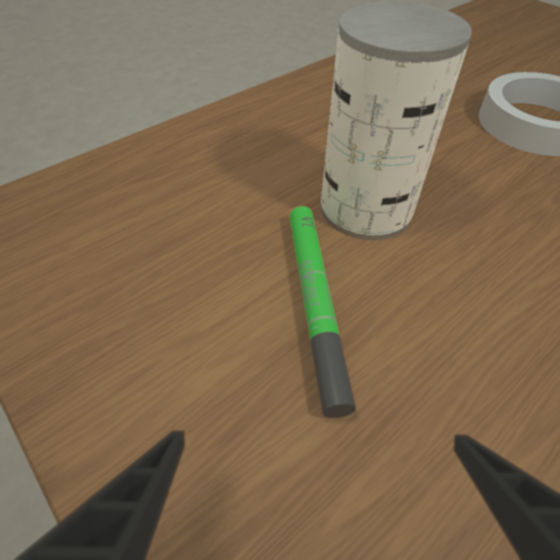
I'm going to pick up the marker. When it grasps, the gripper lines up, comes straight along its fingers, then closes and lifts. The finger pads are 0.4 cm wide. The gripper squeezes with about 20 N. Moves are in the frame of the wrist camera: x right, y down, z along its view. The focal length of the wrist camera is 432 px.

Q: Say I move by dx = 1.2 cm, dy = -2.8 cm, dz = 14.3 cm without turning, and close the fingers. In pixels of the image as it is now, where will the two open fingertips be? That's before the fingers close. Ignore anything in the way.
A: (261, 298) and (374, 299)

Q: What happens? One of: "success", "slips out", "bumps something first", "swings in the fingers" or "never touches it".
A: success

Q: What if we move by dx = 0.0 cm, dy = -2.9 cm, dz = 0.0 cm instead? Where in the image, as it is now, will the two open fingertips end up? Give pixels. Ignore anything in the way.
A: (184, 316) and (454, 320)
